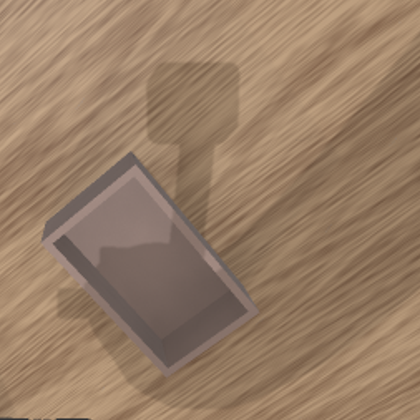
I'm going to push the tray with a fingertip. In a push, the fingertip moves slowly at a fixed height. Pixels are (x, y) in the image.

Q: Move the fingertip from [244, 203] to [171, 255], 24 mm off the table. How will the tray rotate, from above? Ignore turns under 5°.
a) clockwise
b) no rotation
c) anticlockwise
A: b

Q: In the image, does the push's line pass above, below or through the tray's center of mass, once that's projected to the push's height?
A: Through it

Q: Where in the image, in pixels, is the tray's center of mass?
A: [148, 262]

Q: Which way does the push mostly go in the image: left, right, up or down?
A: left
